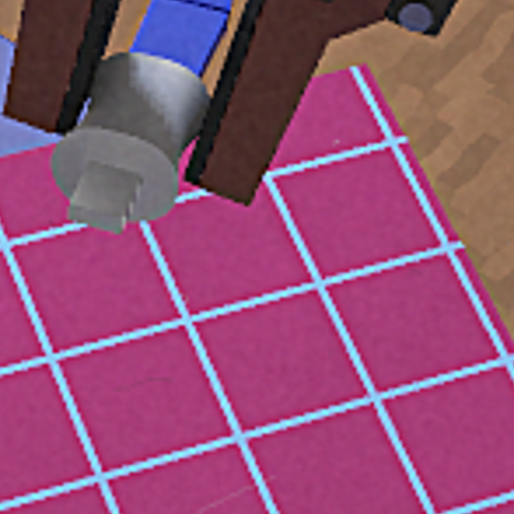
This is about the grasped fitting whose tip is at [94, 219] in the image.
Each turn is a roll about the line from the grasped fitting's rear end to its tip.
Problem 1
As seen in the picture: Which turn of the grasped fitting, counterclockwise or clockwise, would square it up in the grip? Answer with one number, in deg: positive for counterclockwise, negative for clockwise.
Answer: -7
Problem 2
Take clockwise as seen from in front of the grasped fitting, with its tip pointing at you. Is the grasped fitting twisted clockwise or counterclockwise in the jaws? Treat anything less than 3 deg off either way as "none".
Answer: Counterclockwise
